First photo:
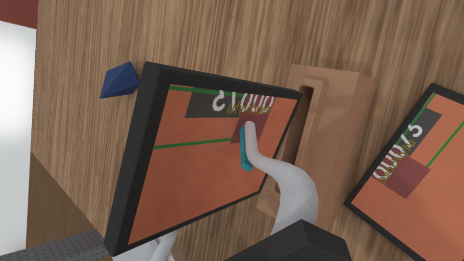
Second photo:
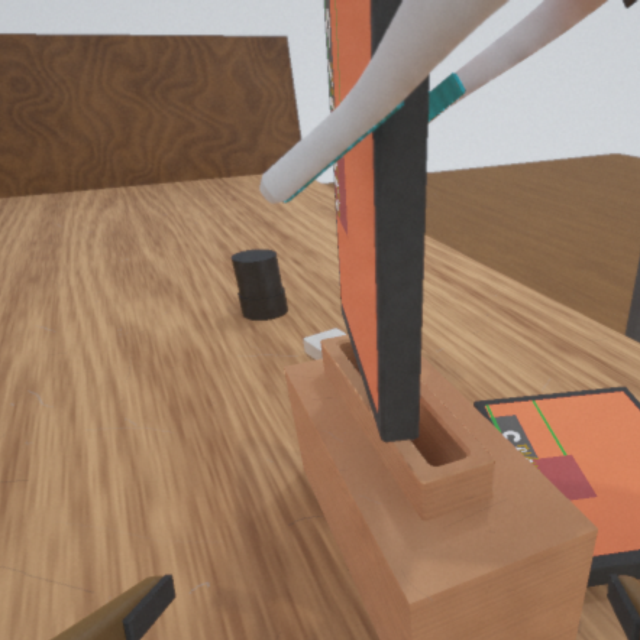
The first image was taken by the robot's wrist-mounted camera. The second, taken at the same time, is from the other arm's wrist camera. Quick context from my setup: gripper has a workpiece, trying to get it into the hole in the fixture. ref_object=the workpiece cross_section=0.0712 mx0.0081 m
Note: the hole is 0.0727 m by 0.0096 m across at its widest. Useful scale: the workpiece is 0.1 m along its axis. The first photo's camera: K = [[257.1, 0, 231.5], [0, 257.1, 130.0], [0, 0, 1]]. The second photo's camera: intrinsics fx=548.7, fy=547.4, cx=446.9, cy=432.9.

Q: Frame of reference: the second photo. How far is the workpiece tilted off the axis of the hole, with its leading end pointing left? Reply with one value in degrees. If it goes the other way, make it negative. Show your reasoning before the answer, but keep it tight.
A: Leading end at (373, 364)
50 mm back along its center line: (367, 147)
If it were straight, that would be at (352, 147)
The difference has a component of 15.0 px right
At about 4.89 px/mm, that's 15.0 / 4.89 = 3.1 mm
Its tail end leans asin(3.1 / 50) = 4° that way, so its leading end points left
=> 4

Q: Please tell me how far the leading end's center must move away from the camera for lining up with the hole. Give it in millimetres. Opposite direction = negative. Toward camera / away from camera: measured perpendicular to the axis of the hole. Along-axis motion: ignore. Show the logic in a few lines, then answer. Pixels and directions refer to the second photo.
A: The second photo: leading end at (373, 364), hole at (392, 388)
The first photo: leading end at (275, 144), hole at (292, 142)
Let g be the gap along the axis, d the offset away from the second photo's camera, and s the offset to the right in the second photo
s ≈ -4.5 mm
In the second photo it looks 6.7 mm out along the axis: 0.87 g + 0.5 d + 0.01 s = 6.7
In the first photo it looks 10.5 mm out along the axis: 0.47 g - 0.57 d - 0.67 s = 10.5
Solving: g = 10.4 mm, d = -4.6 mm
=> 4.6

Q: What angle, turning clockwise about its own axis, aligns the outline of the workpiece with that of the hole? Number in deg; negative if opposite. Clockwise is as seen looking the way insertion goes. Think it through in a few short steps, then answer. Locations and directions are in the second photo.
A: Across its leading end, its midline runs from (358, 365) to (387, 363)
Matched to the hole, that would run from (359, 366) to (386, 361)
So it's rolled about 11° clockwise
=> -11

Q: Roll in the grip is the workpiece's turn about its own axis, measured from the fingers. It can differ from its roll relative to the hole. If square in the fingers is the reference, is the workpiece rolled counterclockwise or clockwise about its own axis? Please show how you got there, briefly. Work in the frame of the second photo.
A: Across its leading end, its midline runs from (358, 365) to (387, 363)
Square in the fingers, that would run from (359, 362) to (386, 366)
So it's rolled about 28° counterclockwise
=> Counterclockwise
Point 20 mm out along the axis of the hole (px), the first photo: (275, 143)
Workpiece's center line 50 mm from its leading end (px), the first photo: (224, 153)
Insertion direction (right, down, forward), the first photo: [0.66, 0.00, 0.75]
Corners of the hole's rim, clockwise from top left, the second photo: (336, 342), (365, 336), (469, 454), (432, 465)
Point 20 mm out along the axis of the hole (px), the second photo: (387, 320)
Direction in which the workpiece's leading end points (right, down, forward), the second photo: [-0.05, 0.83, 0.56]
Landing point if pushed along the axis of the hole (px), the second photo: (376, 398)
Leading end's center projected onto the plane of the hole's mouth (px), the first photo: (283, 143)
